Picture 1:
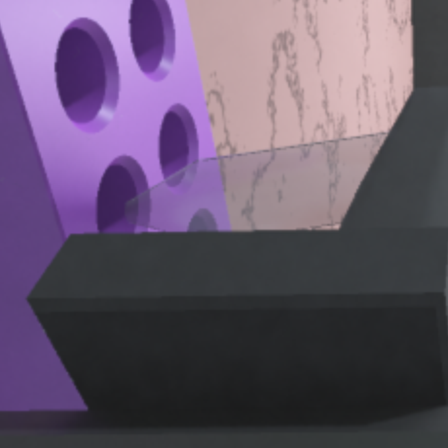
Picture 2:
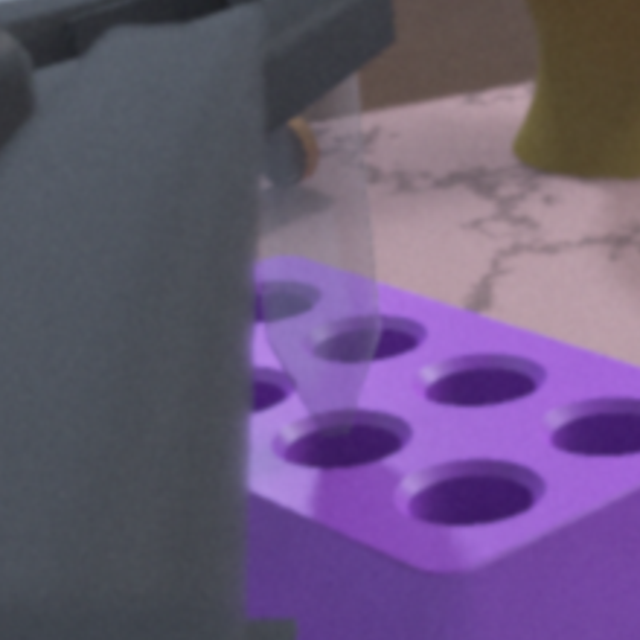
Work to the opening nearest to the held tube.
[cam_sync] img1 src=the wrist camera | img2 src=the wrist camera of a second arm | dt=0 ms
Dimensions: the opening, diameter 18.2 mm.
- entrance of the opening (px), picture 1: [125, 208]
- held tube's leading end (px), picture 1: [129, 212]
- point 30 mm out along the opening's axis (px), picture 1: [270, 205]
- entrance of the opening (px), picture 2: [342, 438]
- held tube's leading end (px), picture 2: [334, 432]
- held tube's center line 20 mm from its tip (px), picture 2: [320, 304]
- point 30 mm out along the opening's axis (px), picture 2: [323, 253]
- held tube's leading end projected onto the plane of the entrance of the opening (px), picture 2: [335, 441]
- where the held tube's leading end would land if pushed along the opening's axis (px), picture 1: [122, 212]

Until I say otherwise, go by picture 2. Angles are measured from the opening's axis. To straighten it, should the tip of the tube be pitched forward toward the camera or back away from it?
The tip should be pitched back away from the camera.

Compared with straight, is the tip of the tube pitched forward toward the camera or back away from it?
The tip is pitched forward toward the camera.

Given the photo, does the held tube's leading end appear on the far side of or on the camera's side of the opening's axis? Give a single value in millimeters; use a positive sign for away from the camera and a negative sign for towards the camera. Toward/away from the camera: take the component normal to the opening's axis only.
-1.1

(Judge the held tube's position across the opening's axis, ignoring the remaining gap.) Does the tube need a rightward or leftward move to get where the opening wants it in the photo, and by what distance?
Rightward, 1.1 mm

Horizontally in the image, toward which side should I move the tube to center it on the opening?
The right.
